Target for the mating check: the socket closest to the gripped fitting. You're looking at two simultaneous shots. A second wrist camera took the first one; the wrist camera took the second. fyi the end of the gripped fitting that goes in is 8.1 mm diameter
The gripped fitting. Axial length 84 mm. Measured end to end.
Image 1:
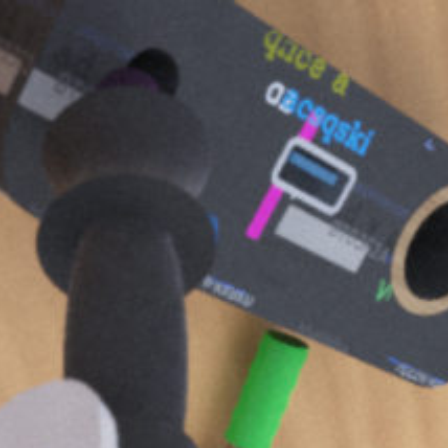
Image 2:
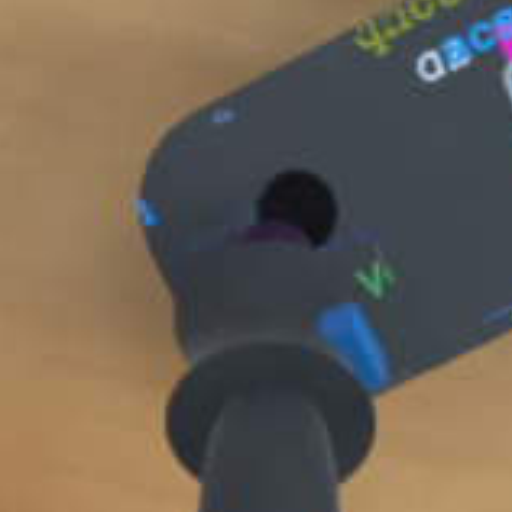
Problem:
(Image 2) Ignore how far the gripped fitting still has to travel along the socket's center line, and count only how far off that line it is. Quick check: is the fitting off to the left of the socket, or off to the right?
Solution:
It's off to the left.
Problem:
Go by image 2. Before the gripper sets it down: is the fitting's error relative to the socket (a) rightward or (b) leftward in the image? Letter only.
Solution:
b
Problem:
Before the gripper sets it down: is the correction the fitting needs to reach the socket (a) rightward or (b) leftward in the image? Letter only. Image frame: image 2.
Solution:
a
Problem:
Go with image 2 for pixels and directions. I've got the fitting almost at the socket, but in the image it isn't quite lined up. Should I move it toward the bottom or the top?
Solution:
top
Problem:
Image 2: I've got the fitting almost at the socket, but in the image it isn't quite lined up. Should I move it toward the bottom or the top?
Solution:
top
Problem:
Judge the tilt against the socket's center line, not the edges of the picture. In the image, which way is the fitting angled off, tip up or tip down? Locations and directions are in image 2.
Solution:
Tip up
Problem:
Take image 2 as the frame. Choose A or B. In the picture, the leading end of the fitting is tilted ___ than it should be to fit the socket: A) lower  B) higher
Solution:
B
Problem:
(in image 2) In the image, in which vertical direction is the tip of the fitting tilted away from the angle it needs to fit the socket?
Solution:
Up
